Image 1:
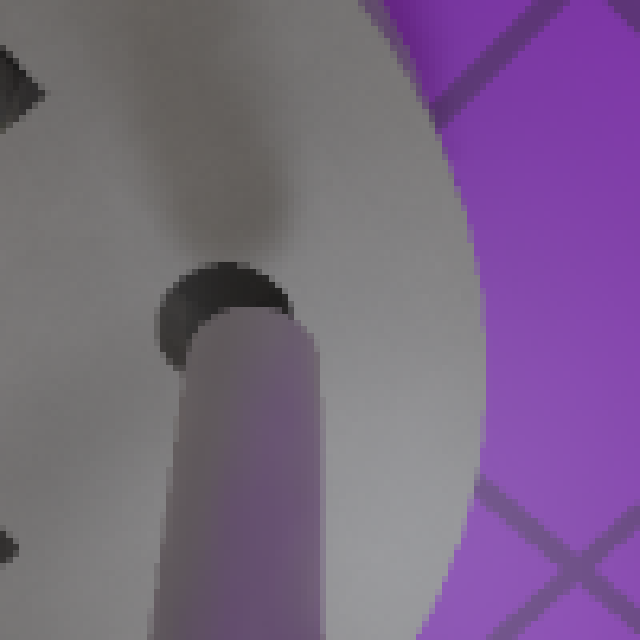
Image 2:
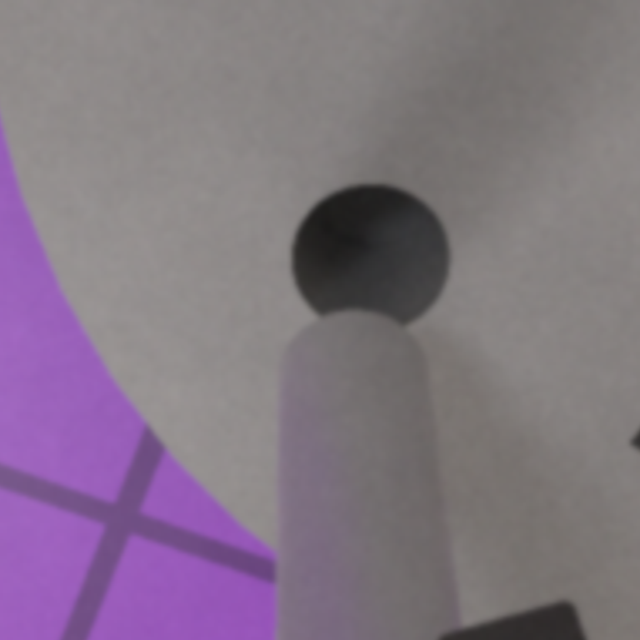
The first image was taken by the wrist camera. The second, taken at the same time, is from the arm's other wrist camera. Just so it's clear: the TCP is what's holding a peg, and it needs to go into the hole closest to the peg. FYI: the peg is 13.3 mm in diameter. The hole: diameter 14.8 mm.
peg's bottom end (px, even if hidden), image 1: (253, 360)
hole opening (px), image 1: (225, 327)
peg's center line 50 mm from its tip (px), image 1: (237, 638)
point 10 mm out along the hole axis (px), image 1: (225, 366)
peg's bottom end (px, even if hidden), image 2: (352, 372)
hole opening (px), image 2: (370, 260)
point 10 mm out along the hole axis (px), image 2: (370, 305)
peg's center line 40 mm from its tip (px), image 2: (367, 610)
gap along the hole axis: 15.4 mm
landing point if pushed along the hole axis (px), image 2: (354, 299)
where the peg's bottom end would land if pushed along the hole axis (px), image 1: (251, 299)
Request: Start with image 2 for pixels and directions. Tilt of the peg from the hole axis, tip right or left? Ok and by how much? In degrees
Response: left, 2 degrees
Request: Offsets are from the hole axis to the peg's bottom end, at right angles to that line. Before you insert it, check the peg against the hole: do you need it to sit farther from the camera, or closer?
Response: Closer
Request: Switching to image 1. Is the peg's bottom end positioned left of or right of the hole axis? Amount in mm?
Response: right, 2.8 mm
